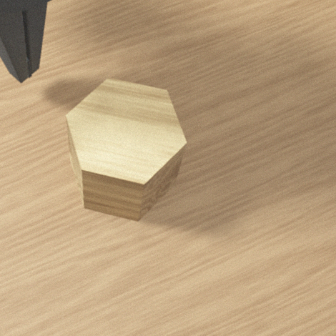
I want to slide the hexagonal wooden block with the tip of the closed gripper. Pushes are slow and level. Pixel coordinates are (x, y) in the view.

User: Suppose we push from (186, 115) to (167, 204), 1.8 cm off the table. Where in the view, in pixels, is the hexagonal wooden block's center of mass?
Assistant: (123, 151)

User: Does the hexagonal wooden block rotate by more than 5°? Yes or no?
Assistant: Yes
